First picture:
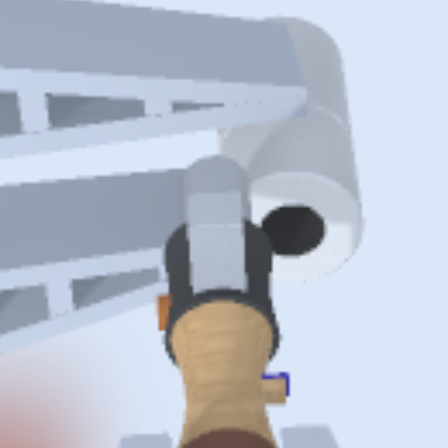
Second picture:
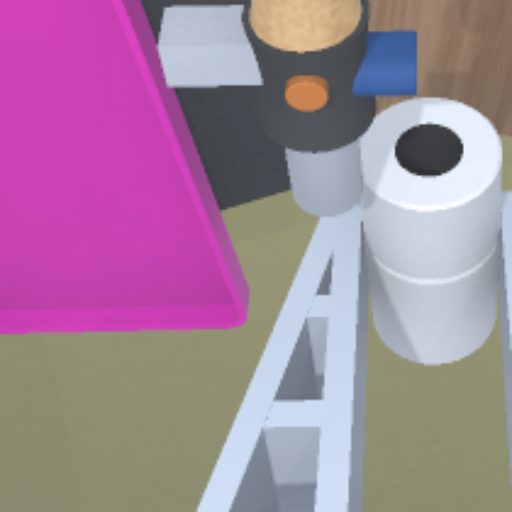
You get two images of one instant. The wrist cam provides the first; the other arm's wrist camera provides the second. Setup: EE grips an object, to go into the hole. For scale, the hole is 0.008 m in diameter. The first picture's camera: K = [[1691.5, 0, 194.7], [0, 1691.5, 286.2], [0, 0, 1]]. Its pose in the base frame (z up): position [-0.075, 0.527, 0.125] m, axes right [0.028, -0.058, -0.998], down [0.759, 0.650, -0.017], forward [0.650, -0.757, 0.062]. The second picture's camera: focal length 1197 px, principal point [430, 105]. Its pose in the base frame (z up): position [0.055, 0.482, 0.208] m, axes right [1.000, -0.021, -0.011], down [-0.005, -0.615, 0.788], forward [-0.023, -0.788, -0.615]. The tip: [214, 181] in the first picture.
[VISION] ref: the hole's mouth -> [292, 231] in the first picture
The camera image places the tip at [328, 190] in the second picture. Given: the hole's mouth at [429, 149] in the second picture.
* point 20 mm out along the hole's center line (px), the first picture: [301, 344]
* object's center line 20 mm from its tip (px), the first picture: [220, 298]
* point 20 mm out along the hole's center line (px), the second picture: [424, 26]
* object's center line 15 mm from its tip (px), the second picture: [316, 96]
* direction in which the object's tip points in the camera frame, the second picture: [0.02, 0.67, 0.74]
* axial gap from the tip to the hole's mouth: 4 mm
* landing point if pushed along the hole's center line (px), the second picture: [331, 212]
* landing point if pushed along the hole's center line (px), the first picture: [214, 160]
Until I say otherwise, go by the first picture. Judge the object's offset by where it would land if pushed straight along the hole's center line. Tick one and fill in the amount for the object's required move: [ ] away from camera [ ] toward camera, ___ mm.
Away from camera, 11 mm
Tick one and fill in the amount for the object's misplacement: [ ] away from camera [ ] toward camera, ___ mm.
Toward camera, 11 mm
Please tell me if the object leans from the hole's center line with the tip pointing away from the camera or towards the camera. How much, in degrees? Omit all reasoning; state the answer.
0°
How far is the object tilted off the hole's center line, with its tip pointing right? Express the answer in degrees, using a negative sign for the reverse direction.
-1
